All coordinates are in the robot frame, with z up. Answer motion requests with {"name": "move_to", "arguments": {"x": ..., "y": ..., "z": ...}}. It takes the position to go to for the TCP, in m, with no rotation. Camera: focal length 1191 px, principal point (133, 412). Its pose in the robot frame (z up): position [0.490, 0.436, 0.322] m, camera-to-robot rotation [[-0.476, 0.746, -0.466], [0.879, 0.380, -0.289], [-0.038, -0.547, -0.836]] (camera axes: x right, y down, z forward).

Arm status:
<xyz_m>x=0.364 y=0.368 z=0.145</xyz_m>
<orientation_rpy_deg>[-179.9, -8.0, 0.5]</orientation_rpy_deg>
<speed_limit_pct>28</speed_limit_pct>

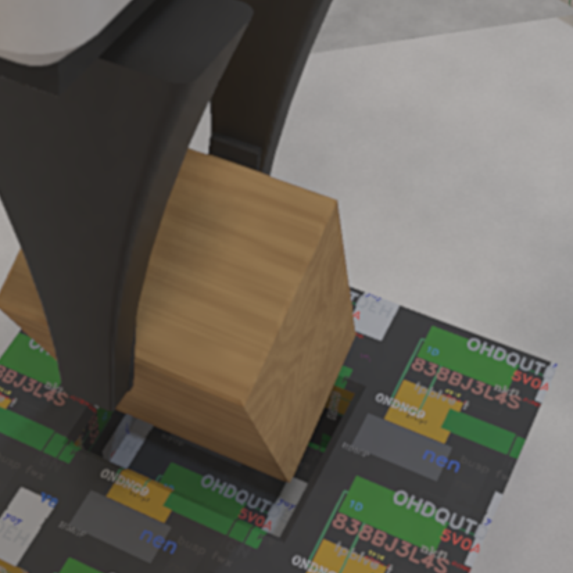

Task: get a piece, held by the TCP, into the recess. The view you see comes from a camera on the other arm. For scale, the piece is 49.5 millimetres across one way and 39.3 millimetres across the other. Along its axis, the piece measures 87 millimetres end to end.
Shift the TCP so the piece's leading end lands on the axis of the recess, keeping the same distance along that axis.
{"name": "move_to", "arguments": {"x": 0.371, "y": 0.368, "z": 0.145}}

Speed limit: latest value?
28%

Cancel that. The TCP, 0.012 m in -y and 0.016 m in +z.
{"name": "move_to", "arguments": {"x": 0.364, "y": 0.356, "z": 0.161}}
